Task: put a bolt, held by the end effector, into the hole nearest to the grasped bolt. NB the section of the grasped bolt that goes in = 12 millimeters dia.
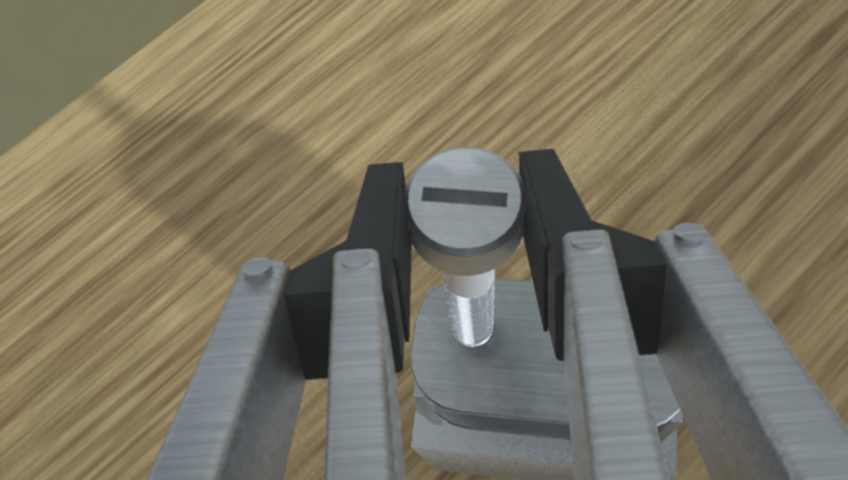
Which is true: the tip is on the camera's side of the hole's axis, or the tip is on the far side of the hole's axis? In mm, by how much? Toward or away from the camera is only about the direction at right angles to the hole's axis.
0.7 mm to the camera's side
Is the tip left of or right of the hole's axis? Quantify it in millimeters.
0.6 mm left
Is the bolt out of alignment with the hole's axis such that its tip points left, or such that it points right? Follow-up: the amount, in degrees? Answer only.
3.1° left
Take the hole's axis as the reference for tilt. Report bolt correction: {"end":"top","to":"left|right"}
{"end":"top","to":"left"}
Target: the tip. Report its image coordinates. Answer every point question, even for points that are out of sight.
(472,326)
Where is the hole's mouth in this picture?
(474,325)
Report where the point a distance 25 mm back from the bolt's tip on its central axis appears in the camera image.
(470,297)
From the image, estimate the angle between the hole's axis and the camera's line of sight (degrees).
17.5
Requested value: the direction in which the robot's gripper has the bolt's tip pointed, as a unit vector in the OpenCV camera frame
[0.07, 0.41, 0.91]
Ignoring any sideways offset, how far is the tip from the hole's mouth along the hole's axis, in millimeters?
1.5 mm
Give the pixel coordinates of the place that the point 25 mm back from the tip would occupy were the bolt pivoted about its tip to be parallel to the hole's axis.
(464,297)
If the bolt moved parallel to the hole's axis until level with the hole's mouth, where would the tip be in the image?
(472,328)
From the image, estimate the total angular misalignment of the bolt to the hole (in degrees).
3.1
